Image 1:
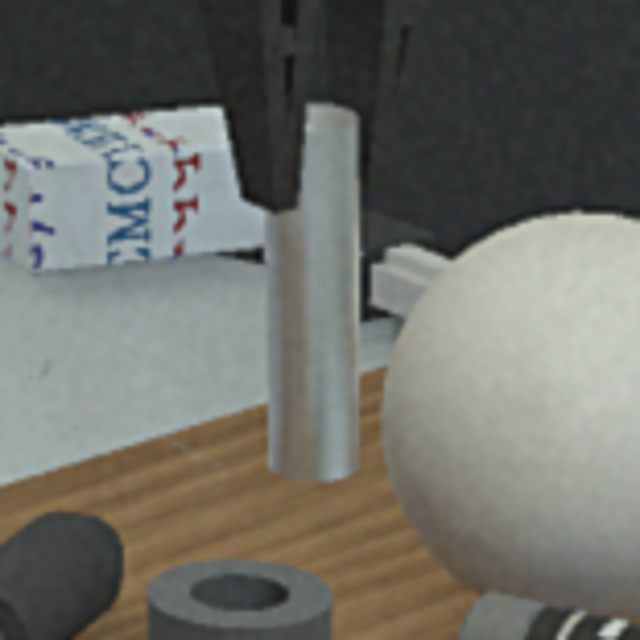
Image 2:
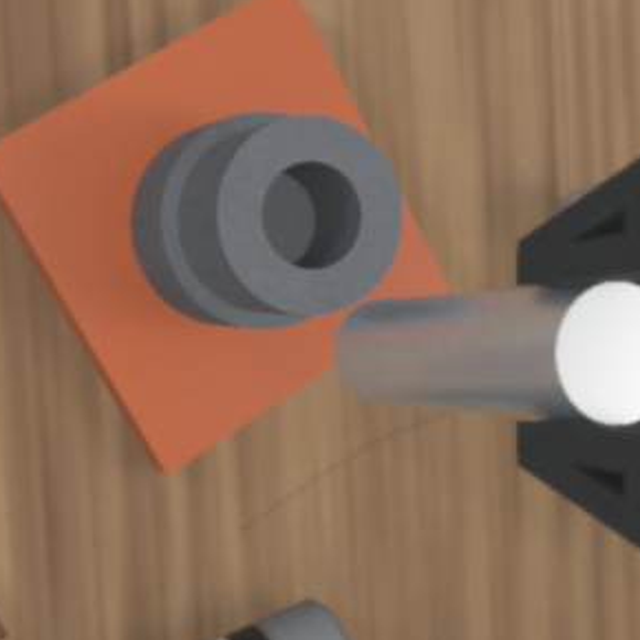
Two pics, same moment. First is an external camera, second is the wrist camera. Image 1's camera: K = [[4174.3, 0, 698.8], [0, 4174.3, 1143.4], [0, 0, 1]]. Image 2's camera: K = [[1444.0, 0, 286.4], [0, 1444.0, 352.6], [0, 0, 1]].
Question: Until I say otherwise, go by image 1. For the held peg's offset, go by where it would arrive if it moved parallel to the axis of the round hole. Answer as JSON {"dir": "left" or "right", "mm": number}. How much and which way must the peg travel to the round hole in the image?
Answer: {"dir": "left", "mm": 8.5}

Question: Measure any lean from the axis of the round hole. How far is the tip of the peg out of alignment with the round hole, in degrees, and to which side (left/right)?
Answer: 2 degrees, right

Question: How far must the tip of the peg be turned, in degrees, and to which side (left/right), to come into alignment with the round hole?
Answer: 2 degrees, left

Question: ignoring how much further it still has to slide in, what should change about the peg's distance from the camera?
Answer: make it closer
